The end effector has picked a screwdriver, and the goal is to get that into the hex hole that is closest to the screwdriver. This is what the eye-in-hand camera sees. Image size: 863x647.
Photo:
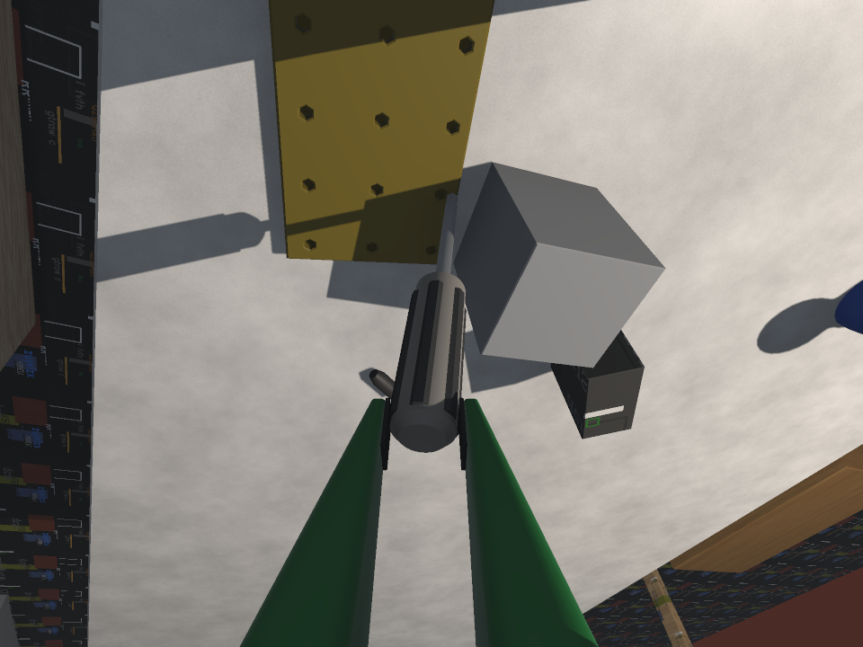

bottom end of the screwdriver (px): [452, 197]
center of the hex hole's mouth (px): [441, 194]
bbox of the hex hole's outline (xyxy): [435, 189, 446, 200]
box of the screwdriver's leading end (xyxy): [447, 192, 457, 203]
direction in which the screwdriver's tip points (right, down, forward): [0.09, -0.67, 0.74]
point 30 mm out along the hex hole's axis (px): [450, 223]
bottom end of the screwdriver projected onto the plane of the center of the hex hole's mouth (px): [451, 196]
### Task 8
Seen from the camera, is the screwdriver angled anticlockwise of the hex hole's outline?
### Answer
Yes
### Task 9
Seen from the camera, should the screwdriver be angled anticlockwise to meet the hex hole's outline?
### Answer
No
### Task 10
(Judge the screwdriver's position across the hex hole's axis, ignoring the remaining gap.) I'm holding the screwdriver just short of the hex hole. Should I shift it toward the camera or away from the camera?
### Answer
I should shift it toward the camera.
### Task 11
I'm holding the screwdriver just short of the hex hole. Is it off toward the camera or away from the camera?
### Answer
It's off away from the camera.
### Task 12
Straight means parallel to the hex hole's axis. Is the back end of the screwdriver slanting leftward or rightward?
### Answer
It slants leftward.
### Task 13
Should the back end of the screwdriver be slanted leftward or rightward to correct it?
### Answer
It should be slanted rightward.
